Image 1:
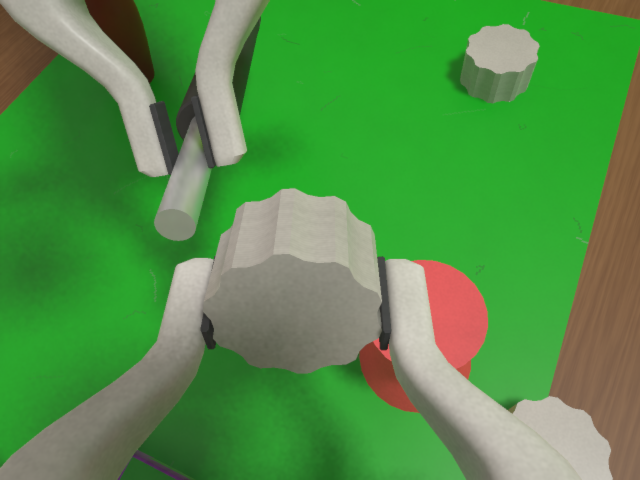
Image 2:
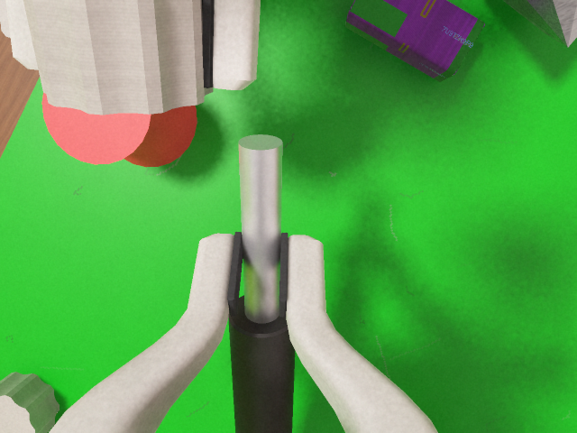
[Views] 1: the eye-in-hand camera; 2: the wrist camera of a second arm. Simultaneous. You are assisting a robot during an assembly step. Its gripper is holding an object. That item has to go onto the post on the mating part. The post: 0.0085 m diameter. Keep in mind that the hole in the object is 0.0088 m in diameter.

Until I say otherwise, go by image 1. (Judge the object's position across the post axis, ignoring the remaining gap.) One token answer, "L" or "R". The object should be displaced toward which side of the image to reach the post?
L
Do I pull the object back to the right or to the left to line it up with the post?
left
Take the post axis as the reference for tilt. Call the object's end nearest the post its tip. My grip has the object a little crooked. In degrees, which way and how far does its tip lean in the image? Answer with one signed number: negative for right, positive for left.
-2°
